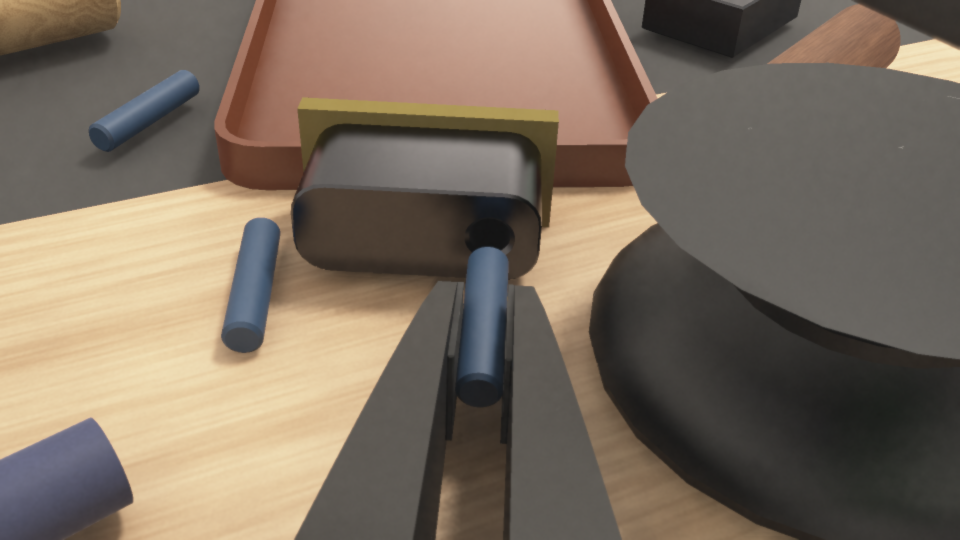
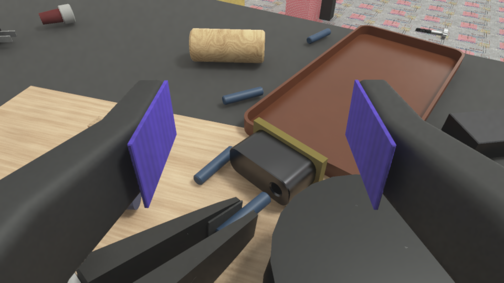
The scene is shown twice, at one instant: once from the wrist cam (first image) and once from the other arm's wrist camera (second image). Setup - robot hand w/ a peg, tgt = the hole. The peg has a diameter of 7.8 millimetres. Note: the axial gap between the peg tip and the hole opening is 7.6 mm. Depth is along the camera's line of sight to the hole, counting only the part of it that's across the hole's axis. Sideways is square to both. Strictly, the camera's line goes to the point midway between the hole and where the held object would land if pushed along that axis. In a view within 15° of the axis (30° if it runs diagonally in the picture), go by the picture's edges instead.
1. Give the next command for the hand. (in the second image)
It's lined up and straight, so guide it straight in.
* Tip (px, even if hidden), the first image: (488, 261)
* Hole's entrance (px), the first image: (489, 238)
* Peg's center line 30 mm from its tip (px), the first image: (480, 368)
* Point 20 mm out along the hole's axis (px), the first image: (484, 301)
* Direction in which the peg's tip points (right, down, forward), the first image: [0.05, -0.60, 0.80]
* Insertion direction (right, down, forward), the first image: [0.05, -0.60, 0.80]
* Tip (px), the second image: (266, 196)
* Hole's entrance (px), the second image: (275, 189)
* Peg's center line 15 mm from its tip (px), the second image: (248, 212)
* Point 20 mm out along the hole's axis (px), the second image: (251, 209)
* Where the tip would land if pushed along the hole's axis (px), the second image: (275, 189)
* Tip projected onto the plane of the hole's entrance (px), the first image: (490, 238)
